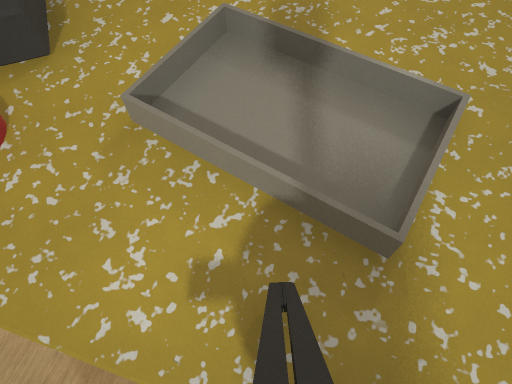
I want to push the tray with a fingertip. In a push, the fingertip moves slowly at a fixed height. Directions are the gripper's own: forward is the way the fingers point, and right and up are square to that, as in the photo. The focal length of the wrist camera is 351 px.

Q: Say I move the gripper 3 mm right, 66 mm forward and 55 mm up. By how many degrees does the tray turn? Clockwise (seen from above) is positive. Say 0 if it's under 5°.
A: 0

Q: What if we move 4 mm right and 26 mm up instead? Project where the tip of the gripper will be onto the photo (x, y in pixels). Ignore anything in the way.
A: (289, 241)
